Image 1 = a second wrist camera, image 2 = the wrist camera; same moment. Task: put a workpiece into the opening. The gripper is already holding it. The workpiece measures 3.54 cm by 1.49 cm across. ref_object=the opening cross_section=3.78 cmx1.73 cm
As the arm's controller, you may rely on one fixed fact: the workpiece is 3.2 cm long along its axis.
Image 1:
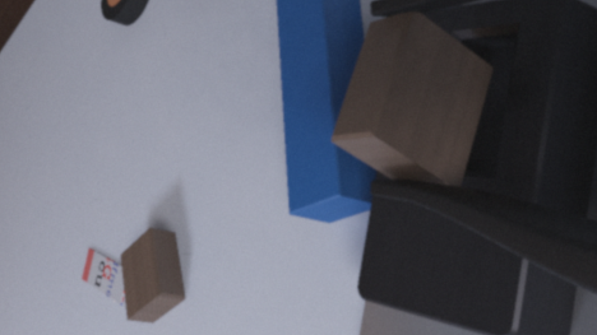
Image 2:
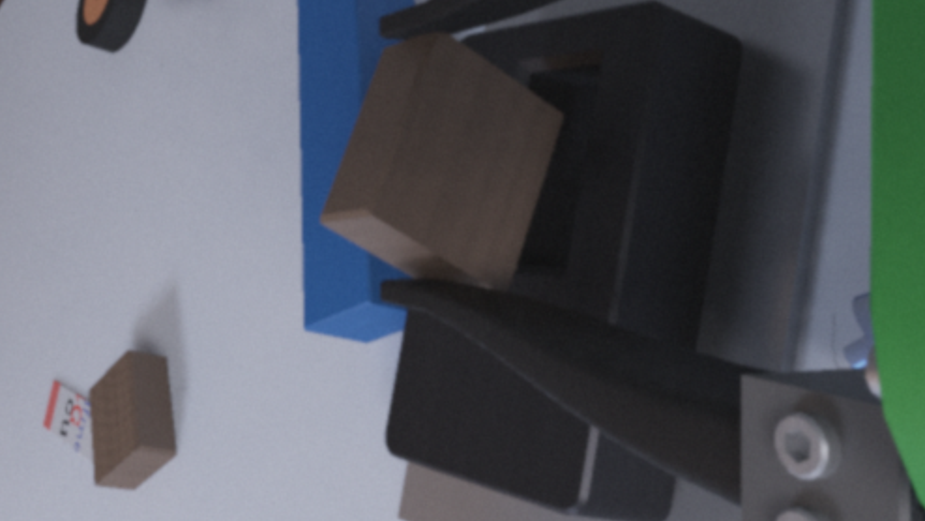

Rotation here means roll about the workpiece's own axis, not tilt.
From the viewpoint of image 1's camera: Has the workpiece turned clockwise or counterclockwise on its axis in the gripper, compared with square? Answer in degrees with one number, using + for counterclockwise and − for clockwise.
7
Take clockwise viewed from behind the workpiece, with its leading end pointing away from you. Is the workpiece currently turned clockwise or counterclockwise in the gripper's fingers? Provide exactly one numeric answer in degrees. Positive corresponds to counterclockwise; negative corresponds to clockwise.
7
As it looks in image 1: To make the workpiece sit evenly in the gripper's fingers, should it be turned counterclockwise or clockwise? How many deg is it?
clockwise, 7 degrees
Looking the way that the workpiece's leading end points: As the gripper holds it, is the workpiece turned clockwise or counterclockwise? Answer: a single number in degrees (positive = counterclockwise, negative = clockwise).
7
